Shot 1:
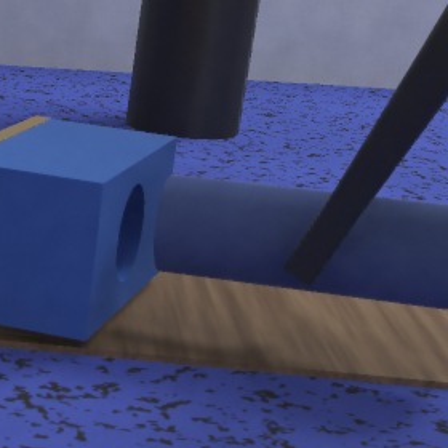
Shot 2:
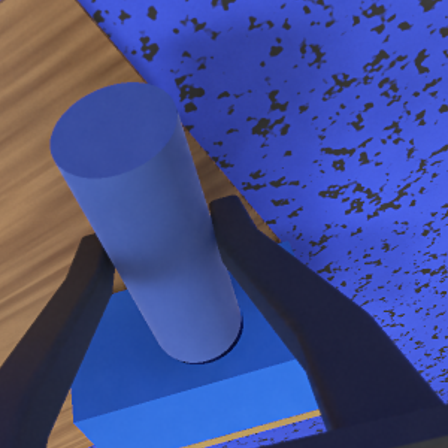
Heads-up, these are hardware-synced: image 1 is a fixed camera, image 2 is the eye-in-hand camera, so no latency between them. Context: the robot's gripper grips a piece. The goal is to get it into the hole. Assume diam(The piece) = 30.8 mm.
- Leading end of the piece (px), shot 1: (166, 223)
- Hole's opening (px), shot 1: (130, 232)
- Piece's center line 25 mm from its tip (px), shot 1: (244, 232)
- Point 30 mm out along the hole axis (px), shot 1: (223, 248)
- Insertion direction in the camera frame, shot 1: [-0.93, -0.19, 0.33]
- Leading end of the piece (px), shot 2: (196, 321)
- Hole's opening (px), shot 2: (200, 324)
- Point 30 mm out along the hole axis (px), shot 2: (181, 279)
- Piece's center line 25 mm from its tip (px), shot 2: (180, 284)
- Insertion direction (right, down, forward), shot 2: [0.27, 0.64, 0.72]
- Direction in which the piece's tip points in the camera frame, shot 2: [0.26, 0.61, 0.75]
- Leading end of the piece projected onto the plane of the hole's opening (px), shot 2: (203, 336)
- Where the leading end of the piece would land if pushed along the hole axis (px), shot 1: (132, 217)
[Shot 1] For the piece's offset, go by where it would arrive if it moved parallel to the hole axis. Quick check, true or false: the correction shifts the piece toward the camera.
False
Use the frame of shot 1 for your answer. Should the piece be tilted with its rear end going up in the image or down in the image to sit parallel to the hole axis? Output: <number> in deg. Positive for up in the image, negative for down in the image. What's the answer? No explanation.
-2
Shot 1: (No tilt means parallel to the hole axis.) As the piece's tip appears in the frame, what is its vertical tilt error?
Tip tilted down
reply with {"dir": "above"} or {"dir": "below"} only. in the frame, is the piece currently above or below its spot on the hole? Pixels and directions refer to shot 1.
{"dir": "above"}
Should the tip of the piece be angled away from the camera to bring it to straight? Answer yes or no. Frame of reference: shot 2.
no
